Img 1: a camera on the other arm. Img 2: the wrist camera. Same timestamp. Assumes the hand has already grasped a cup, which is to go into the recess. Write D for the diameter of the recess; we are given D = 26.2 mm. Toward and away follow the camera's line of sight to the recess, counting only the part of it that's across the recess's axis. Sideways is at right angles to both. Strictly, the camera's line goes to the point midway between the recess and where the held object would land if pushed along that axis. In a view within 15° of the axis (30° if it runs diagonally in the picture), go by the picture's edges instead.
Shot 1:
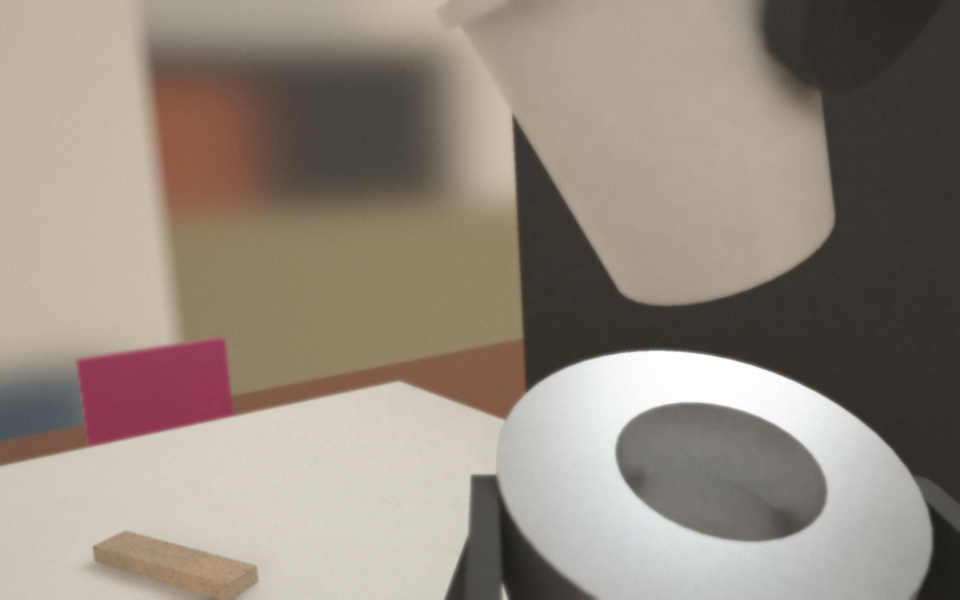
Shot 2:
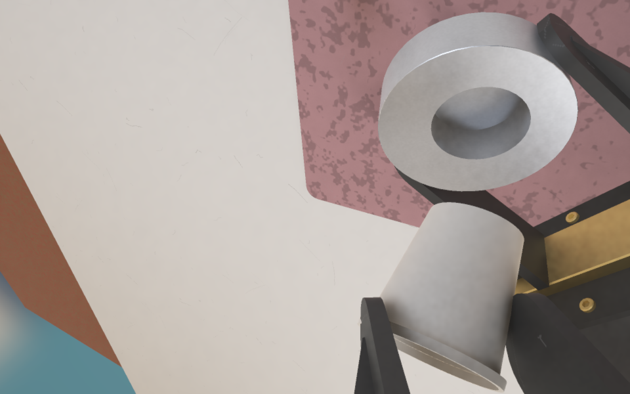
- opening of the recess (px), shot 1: [717, 462]
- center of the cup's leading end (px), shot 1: [716, 244]
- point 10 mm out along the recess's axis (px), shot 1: [729, 400]
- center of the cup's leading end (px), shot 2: [474, 226]
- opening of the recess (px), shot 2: [479, 126]
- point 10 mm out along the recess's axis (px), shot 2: [482, 150]
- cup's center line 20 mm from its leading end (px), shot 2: [446, 301]
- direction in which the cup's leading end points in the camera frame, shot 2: [0.43, -0.85, 0.30]
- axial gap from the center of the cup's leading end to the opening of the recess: 31.6 mm
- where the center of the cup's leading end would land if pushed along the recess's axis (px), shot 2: [467, 139]
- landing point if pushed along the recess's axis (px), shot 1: [678, 470]
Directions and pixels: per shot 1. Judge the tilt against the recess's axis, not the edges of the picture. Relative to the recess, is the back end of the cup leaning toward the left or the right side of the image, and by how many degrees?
Toward the left side, 25 degrees
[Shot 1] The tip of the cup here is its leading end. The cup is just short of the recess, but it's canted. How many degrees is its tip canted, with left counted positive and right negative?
-25°
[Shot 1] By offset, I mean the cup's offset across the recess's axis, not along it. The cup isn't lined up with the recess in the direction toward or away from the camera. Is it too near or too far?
Too near
